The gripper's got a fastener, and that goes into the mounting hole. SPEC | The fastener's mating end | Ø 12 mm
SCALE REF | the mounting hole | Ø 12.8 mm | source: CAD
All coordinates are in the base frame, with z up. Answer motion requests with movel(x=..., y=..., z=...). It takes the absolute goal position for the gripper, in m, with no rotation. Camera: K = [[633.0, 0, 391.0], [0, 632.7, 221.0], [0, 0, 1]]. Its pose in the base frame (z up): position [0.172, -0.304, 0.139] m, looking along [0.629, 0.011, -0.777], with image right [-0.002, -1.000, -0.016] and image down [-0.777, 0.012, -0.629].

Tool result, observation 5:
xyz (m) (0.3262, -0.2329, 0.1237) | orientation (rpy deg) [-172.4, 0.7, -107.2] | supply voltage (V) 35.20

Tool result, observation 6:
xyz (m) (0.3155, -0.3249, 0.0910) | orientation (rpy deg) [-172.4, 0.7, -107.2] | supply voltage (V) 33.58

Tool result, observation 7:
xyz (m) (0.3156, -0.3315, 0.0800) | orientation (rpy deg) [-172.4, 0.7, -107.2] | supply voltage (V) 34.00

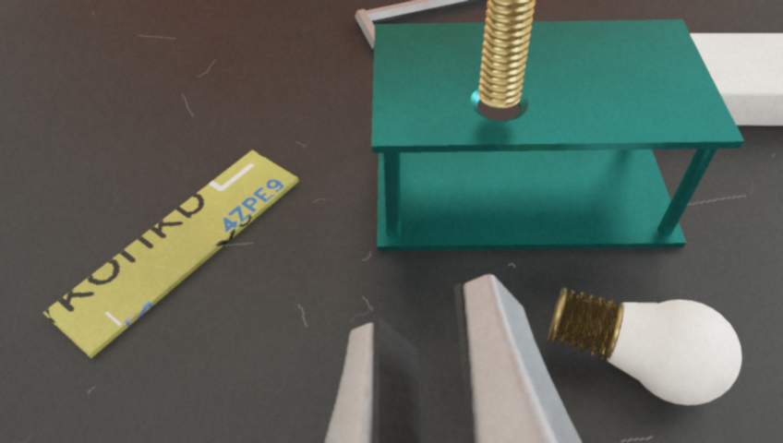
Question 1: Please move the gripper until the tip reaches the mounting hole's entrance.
movel(x=0.3217, y=-0.3330, z=0.0731)

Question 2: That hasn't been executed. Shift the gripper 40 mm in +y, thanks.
movel(x=0.3156, y=-0.2915, z=0.0800)

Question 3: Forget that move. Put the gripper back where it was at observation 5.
movel(x=0.3262, y=-0.2329, z=0.1237)
